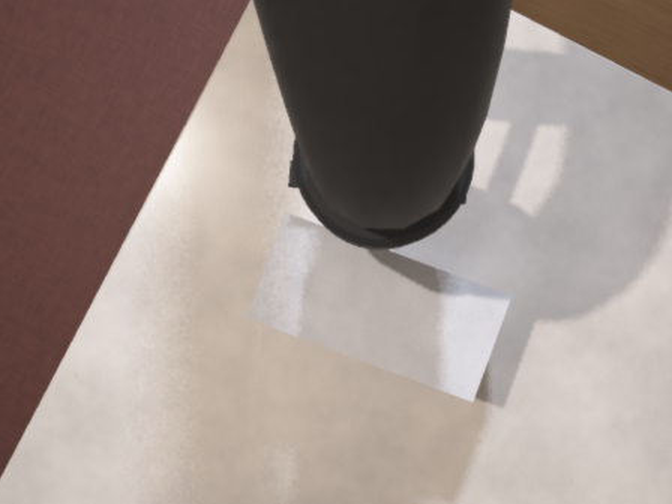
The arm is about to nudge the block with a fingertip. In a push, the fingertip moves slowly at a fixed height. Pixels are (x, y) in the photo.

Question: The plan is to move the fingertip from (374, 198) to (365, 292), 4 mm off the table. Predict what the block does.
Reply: It slides, and turns counterclockwise by about 15° (seen from above).
